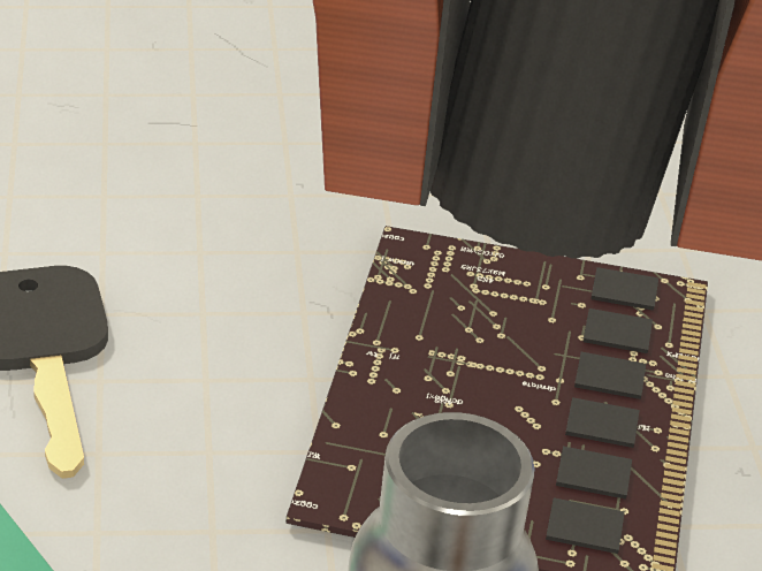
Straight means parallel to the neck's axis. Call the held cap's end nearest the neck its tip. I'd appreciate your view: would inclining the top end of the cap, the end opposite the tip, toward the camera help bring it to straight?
Yes

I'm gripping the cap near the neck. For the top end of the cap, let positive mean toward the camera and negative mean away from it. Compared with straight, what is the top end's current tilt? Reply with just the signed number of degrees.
-7

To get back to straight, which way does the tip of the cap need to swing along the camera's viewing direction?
Away from the camera

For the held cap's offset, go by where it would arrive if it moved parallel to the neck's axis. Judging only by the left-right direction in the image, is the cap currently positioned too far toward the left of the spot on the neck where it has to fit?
No

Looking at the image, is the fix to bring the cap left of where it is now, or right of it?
The fix is to bring it left.

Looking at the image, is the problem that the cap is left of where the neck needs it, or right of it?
It's right of it.

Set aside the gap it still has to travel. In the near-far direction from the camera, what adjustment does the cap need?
Move it farther from the camera.

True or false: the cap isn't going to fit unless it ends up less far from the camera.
False

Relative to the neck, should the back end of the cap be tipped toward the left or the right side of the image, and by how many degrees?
Toward the left side, 7 degrees

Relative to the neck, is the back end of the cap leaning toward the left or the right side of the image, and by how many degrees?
Toward the right side, 7 degrees
